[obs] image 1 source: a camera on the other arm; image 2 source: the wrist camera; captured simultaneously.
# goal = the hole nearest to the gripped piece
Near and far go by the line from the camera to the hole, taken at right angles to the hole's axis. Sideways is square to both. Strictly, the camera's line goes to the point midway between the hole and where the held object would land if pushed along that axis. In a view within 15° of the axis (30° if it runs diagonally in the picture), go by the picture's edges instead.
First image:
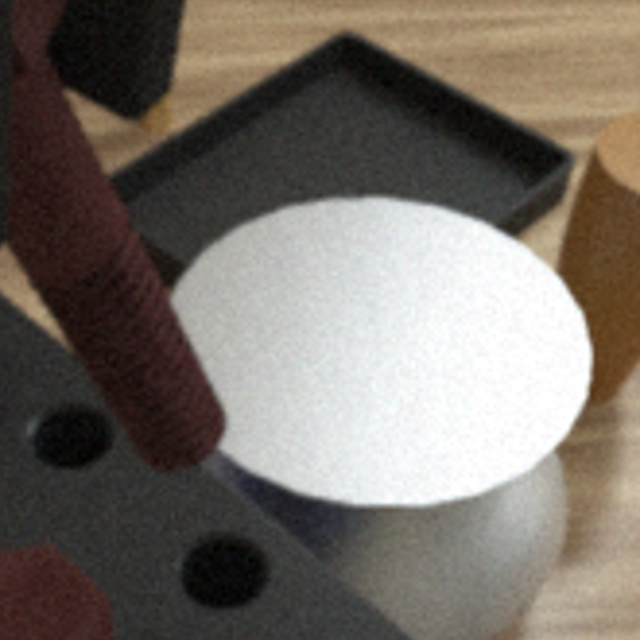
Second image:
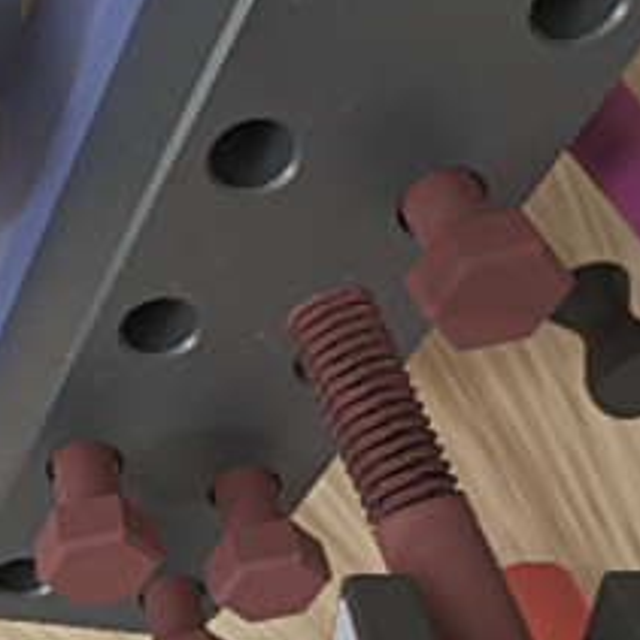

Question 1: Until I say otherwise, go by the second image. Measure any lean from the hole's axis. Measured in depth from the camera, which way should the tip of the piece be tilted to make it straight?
Away from the camera
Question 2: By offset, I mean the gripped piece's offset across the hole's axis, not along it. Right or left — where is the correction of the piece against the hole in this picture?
Left
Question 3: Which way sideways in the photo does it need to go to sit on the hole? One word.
left
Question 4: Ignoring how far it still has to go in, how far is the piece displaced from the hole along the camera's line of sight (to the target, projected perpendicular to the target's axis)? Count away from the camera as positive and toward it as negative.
+4.4 mm
